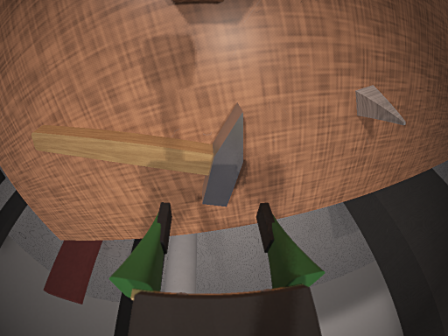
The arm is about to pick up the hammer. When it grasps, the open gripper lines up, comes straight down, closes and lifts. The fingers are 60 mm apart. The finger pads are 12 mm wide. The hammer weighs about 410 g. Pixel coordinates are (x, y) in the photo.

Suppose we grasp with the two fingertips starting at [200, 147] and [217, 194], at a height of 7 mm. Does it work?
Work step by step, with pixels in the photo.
Way in: a finger hits the hammer at [225, 205].
Answer: No
